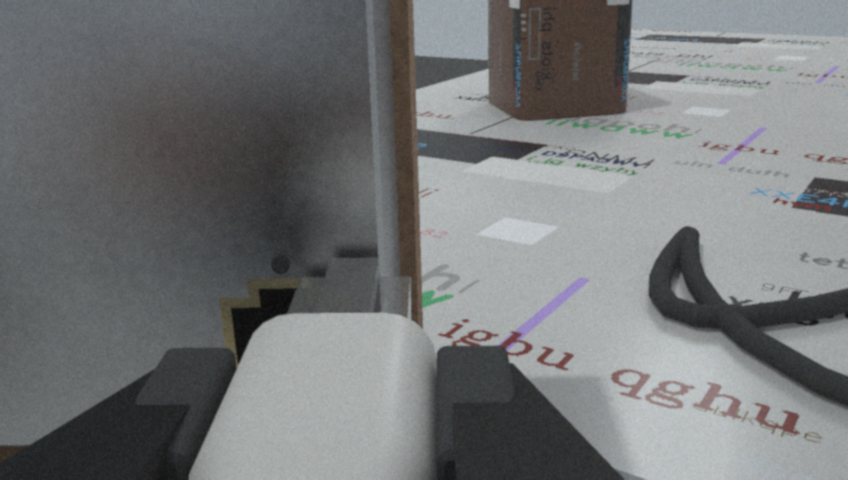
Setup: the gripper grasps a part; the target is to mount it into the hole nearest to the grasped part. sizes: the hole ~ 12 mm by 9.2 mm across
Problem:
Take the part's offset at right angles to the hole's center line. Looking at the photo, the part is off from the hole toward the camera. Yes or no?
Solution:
Yes
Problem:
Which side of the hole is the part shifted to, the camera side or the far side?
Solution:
The camera side, 6.7 mm.
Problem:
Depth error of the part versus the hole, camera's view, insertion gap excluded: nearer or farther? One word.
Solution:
nearer
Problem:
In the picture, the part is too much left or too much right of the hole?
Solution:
Too much right
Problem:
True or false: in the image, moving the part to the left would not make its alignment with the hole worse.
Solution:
True
